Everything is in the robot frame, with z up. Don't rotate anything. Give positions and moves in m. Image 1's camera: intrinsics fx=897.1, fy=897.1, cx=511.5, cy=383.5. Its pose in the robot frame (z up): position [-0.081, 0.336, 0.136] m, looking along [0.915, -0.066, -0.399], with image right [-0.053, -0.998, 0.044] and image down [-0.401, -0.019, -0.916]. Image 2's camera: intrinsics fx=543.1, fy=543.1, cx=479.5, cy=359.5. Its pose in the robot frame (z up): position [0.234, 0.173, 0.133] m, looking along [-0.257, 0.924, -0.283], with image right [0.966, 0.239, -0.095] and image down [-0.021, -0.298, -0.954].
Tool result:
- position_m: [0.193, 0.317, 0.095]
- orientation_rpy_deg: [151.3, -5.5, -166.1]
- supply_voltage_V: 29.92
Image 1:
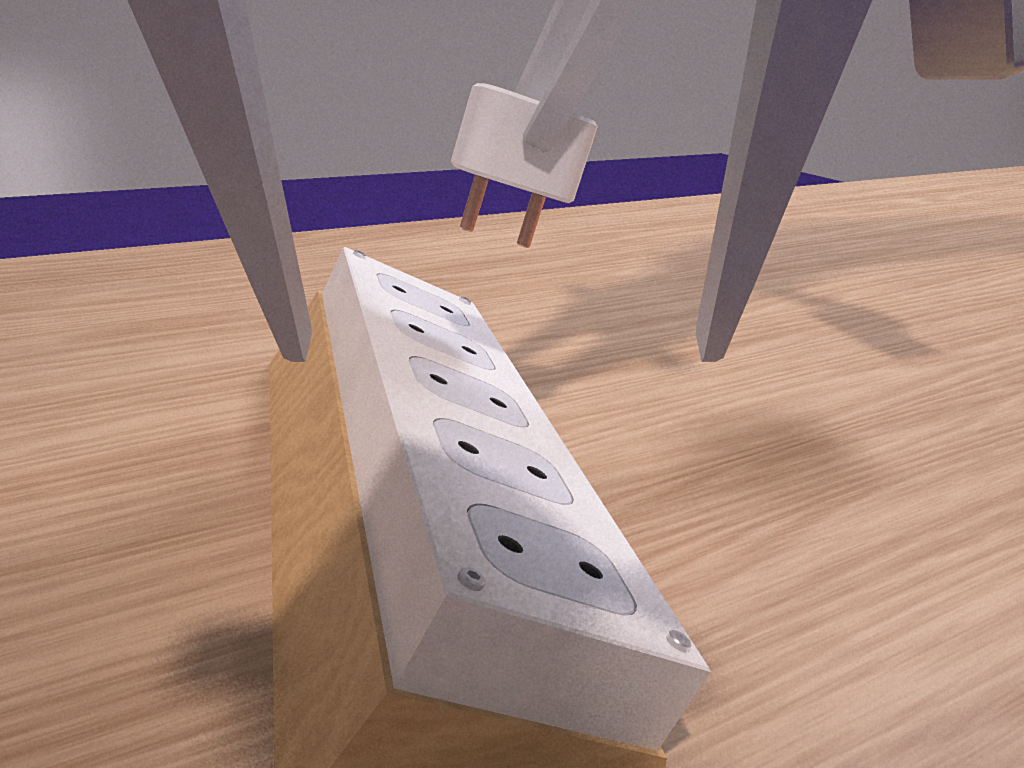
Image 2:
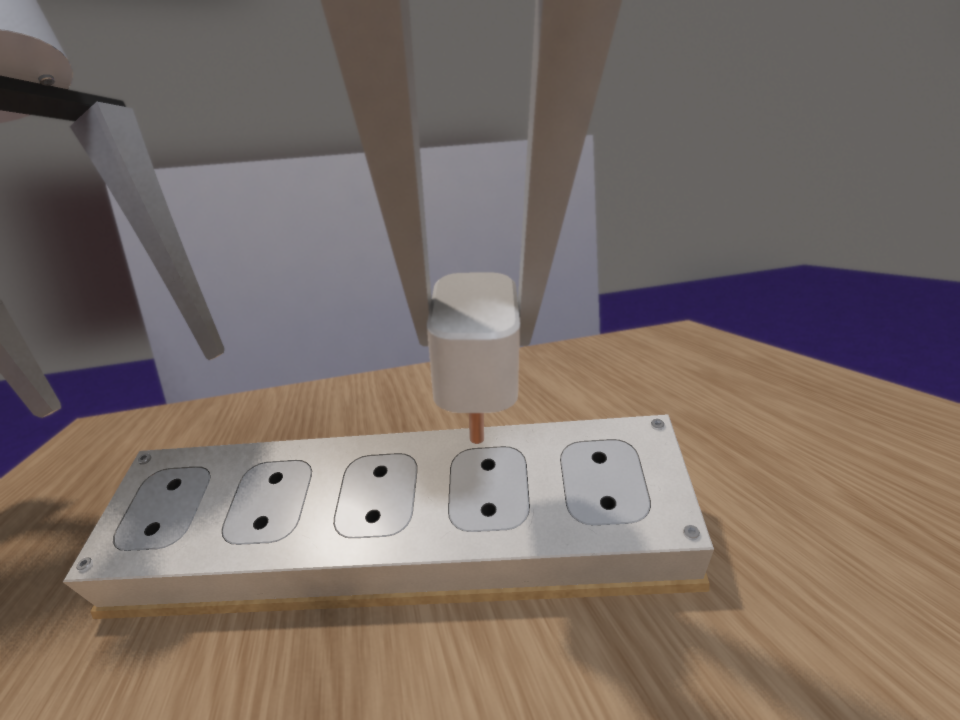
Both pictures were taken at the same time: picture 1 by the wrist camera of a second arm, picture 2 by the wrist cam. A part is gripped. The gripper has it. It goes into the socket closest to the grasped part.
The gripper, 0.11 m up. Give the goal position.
[0.193, 0.317, 0.205]
